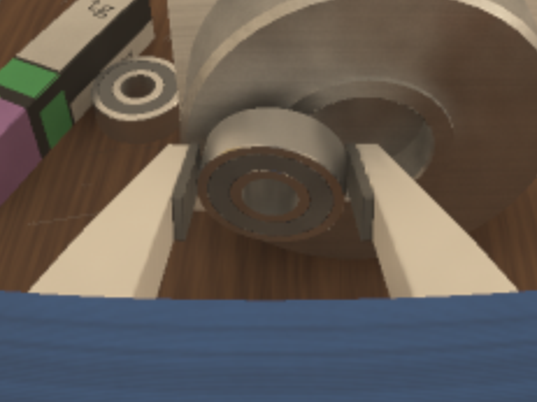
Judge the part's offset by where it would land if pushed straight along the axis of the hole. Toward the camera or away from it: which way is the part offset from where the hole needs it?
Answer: Toward
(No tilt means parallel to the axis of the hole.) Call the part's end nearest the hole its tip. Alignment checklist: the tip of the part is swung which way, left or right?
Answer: right
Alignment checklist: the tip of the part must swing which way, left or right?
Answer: left
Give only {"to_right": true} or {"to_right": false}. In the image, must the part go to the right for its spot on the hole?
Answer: {"to_right": true}
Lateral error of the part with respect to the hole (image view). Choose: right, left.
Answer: Left
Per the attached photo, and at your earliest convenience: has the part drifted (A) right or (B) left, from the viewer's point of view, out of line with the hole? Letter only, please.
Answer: B
